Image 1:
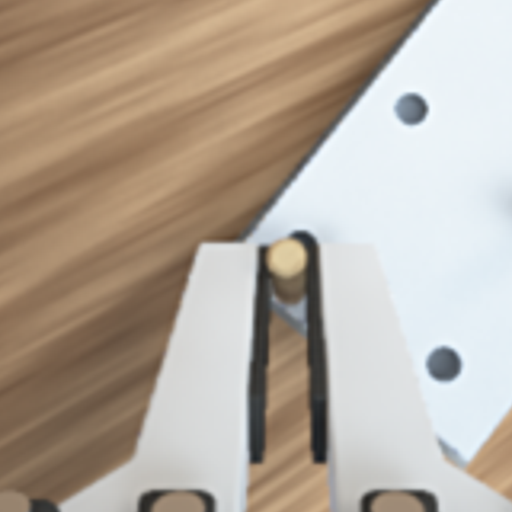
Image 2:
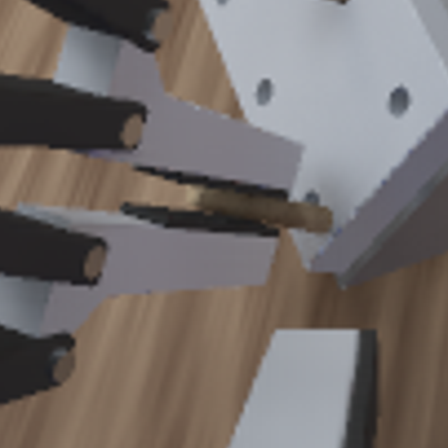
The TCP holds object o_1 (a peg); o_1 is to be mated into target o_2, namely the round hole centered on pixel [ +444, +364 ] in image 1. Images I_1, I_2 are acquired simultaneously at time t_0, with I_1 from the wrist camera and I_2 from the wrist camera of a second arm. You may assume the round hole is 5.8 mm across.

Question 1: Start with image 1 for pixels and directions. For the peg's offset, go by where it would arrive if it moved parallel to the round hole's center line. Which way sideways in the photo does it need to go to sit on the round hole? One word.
right
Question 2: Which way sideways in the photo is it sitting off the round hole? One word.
left
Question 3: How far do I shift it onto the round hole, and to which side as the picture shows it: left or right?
25.1 mm to the right
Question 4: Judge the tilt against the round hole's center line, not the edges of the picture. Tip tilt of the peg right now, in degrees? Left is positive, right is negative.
+3°
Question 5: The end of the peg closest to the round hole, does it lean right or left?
It leans left.
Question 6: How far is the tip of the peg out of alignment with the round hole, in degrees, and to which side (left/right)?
3 degrees, left
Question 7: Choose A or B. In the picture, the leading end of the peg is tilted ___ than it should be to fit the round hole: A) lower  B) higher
A
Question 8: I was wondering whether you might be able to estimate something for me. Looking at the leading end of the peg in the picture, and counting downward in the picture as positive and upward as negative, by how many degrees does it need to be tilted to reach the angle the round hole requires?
-11°
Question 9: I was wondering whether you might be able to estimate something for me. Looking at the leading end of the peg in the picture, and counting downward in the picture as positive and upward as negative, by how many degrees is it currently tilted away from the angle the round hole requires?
+11°
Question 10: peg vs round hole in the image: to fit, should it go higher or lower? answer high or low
low
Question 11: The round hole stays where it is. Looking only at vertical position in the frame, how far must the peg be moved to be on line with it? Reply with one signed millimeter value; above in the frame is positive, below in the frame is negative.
-11.9 mm
